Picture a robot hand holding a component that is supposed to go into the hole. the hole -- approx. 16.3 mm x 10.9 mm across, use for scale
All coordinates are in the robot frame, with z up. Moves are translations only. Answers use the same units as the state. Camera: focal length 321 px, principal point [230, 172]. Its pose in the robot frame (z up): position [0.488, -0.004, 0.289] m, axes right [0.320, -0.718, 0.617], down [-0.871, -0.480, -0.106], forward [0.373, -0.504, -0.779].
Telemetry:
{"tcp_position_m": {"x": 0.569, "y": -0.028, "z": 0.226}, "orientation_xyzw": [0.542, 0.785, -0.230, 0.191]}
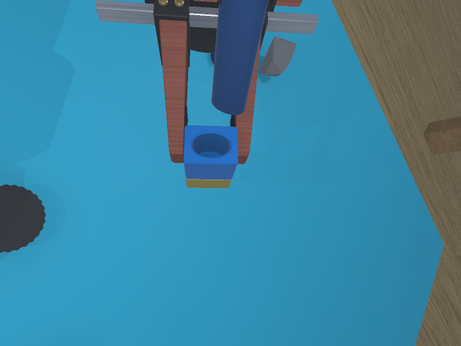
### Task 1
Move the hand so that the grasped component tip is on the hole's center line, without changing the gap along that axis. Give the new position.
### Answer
{"x": 0.554, "y": -0.027, "z": 0.224}
